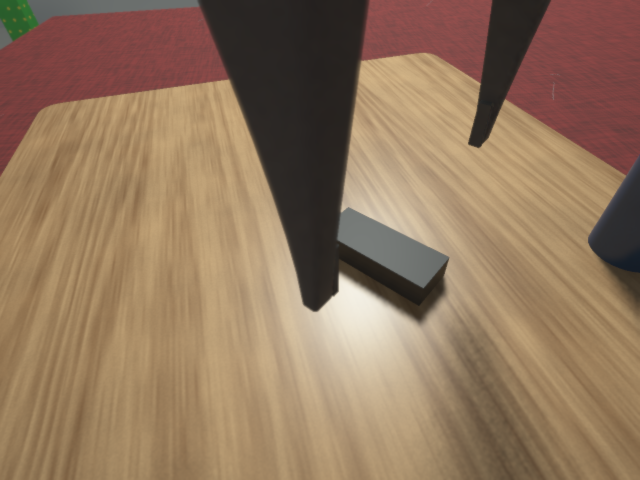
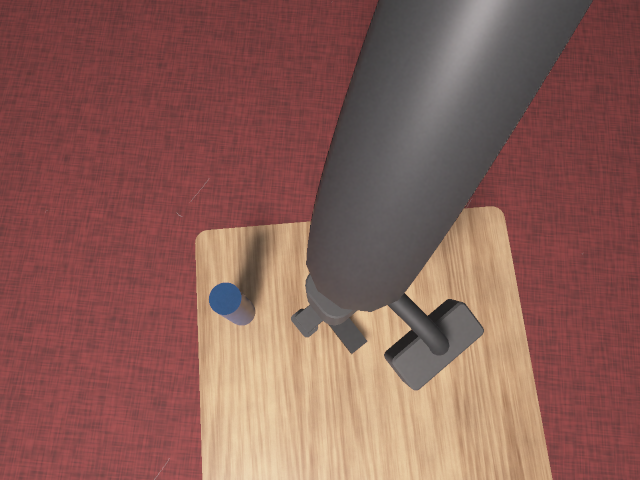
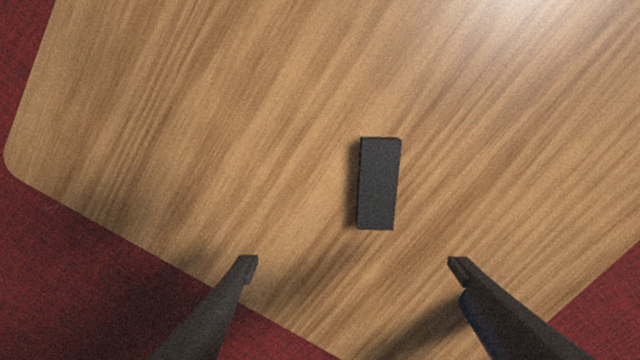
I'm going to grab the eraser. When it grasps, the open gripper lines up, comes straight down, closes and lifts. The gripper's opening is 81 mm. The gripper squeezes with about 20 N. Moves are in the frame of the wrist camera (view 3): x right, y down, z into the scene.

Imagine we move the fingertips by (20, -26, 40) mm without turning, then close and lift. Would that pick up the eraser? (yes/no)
yes
